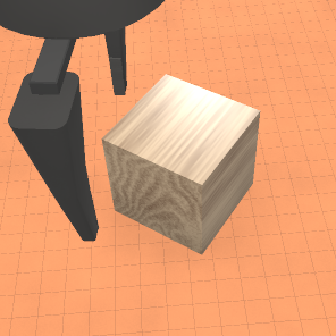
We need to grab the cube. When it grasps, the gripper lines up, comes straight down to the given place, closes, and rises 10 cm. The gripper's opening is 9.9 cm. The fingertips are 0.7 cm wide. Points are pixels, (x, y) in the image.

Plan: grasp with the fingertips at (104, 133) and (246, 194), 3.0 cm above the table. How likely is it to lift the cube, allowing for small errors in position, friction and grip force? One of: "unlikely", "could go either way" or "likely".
likely
